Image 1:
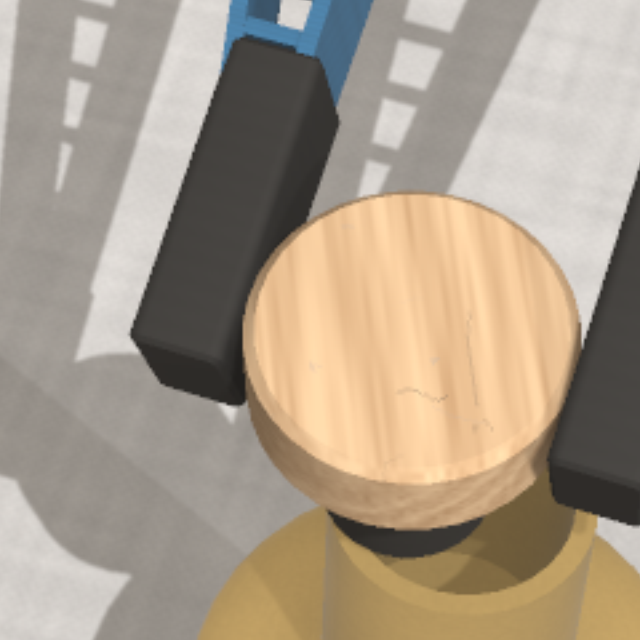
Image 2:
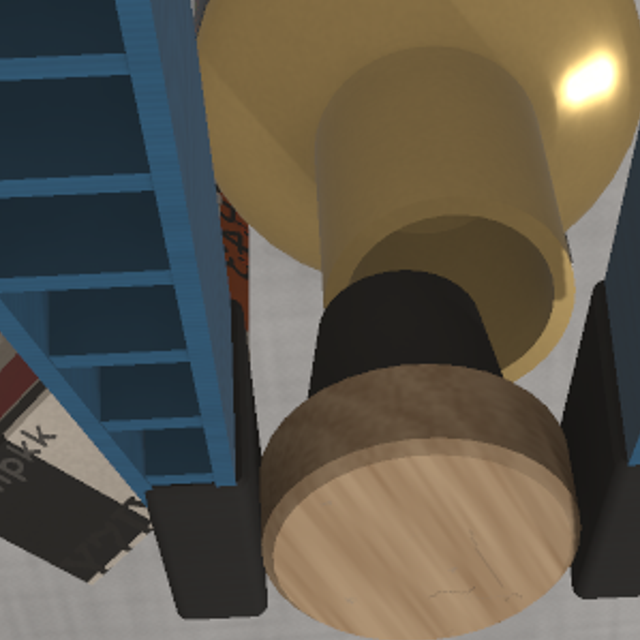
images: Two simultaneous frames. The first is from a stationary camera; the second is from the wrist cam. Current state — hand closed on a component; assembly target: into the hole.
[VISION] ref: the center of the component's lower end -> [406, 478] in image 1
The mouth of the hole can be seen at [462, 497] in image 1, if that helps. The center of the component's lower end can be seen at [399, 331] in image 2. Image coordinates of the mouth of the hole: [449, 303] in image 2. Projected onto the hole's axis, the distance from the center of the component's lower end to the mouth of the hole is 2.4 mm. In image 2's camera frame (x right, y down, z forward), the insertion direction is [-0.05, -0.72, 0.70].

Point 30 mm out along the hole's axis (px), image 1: [484, 308]
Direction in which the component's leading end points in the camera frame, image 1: [0.08, 0.49, 0.87]
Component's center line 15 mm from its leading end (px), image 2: [410, 443]
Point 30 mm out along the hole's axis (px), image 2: [480, 512]
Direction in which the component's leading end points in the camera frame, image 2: [-0.05, -0.79, 0.62]
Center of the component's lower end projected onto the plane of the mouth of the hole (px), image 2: [397, 317]
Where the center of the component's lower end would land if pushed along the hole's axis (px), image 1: [405, 492]
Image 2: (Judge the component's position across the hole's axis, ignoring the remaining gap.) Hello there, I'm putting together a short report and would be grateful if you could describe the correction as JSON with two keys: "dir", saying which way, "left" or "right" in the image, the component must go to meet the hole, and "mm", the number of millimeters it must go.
{"dir": "right", "mm": 5}
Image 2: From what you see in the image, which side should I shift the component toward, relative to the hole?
The right
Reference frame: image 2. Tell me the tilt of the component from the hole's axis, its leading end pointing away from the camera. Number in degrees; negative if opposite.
-6
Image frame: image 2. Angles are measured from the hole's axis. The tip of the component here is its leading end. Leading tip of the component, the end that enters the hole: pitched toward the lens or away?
Toward the lens
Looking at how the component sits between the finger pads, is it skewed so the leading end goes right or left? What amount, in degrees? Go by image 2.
0 degrees
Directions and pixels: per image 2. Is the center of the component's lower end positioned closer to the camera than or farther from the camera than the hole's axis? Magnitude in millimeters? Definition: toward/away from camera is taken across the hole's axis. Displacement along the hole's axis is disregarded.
1 mm farther
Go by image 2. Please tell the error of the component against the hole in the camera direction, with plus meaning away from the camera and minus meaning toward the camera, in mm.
+1 mm
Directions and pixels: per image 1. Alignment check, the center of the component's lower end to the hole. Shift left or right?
Right
